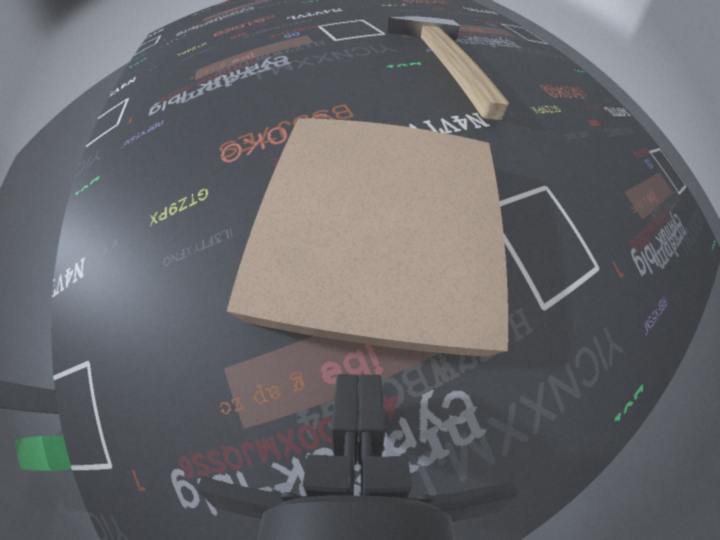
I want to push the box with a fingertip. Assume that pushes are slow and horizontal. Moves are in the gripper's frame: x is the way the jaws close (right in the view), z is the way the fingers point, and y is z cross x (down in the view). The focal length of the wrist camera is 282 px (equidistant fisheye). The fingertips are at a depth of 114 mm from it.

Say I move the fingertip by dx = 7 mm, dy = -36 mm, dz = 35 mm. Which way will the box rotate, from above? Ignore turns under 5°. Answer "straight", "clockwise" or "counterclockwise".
straight
